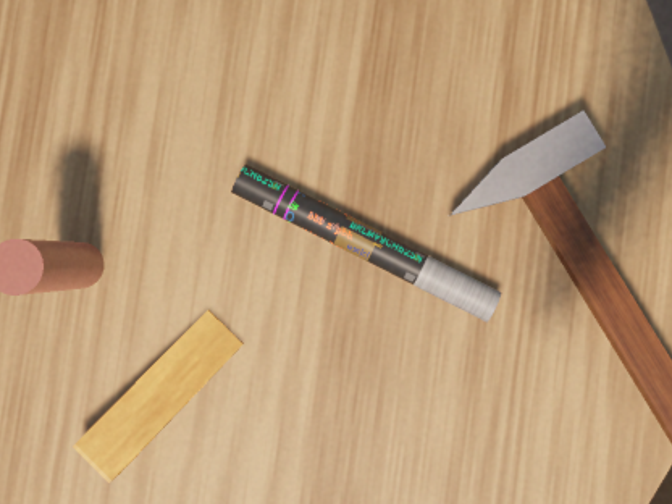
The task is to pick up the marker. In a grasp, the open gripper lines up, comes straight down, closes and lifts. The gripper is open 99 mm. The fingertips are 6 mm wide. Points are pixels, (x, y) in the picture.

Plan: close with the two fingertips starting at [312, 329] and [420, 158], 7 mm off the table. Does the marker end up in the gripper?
Yes.
